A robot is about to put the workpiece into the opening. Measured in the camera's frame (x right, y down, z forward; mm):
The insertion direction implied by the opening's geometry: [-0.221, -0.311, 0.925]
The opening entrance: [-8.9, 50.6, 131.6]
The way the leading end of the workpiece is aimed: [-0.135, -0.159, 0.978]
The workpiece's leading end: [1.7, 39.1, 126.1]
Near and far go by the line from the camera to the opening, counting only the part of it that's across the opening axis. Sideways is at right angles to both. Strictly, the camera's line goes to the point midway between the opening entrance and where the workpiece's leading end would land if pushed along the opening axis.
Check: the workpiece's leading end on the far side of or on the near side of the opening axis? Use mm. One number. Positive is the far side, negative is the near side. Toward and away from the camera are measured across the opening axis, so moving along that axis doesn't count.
-9.9
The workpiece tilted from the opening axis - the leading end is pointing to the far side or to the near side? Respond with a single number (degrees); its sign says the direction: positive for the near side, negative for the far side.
-10
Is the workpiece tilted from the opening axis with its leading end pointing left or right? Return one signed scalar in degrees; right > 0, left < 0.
2
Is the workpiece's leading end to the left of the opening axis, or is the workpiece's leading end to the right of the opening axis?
Right
